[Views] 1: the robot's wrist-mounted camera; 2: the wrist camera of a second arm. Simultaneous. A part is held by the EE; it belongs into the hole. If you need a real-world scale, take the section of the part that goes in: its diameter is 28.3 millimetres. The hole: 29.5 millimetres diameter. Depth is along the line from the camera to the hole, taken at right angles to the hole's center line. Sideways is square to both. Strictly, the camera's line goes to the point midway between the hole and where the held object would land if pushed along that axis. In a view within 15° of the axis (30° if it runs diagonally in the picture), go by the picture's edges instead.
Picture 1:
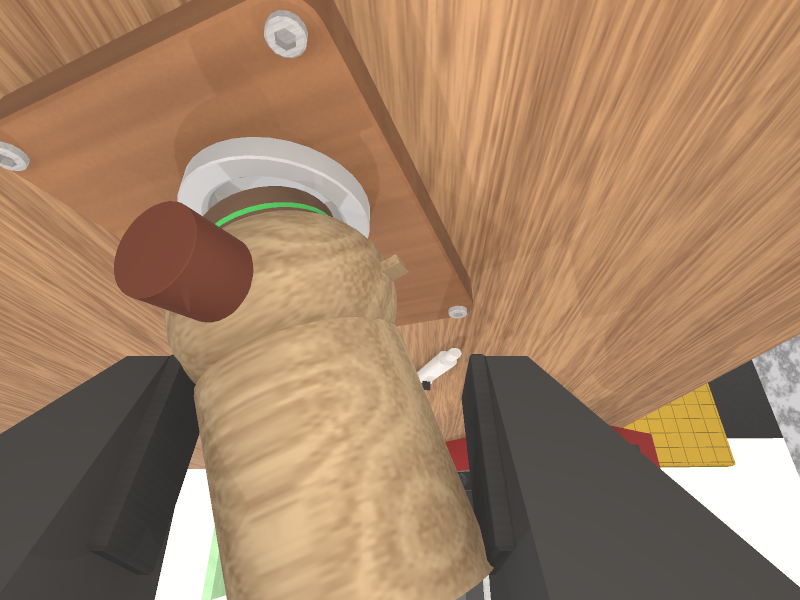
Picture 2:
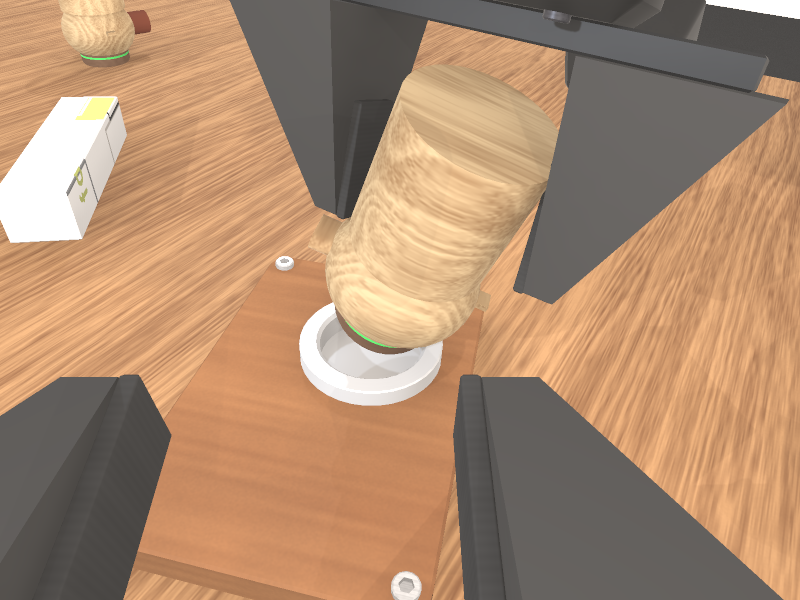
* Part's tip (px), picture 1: x=266, y=233
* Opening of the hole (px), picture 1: x=277, y=226
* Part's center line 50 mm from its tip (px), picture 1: x=336, y=477
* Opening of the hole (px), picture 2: x=371, y=338
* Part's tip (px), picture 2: x=381, y=313
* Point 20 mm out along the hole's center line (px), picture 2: x=372, y=283
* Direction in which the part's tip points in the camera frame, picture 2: [-0.32, 0.58, 0.75]
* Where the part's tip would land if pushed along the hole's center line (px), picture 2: x=381, y=328
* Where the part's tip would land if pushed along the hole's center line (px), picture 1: x=270, y=212
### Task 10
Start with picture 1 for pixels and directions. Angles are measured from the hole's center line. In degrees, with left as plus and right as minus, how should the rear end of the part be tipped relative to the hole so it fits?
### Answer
+20°
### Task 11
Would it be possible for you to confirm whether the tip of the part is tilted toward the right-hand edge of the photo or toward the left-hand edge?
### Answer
It is tilted toward the left-hand edge.
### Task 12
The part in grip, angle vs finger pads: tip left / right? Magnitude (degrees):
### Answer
Left, 21°
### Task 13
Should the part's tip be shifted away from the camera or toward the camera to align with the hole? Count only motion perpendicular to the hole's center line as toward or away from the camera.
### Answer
Away
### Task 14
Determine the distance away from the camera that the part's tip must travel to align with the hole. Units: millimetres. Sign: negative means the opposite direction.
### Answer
5
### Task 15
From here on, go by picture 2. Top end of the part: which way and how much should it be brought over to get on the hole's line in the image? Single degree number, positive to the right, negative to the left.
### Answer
-16°
